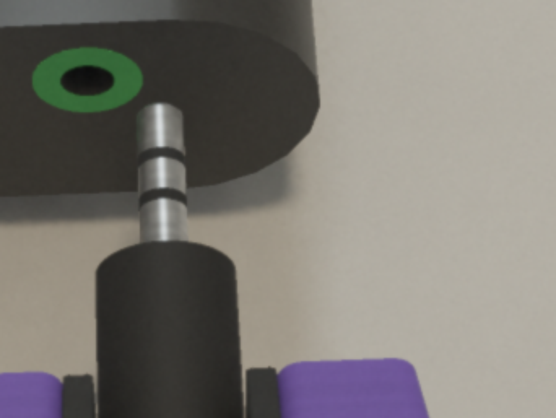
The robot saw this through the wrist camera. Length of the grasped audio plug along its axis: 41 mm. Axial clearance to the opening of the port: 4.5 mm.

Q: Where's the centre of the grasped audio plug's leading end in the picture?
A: [159, 111]
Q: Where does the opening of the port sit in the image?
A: [87, 80]
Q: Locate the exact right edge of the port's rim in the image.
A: [114, 79]
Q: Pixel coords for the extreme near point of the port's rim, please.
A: [86, 64]
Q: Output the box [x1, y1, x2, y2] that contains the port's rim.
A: [59, 64, 114, 96]
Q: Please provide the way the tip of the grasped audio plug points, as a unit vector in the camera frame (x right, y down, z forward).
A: [-0.03, -0.90, 0.43]
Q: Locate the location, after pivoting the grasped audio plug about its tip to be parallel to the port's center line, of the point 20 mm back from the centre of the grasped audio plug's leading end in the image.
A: [168, 350]
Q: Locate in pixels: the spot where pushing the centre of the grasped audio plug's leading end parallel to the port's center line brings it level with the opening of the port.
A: [157, 62]
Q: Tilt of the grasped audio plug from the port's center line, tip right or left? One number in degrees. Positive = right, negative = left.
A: 0
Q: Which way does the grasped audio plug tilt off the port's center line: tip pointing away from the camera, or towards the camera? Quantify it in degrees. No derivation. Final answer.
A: 0°
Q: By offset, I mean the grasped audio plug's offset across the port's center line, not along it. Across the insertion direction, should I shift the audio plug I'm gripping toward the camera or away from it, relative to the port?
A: I should shift it away from the camera.
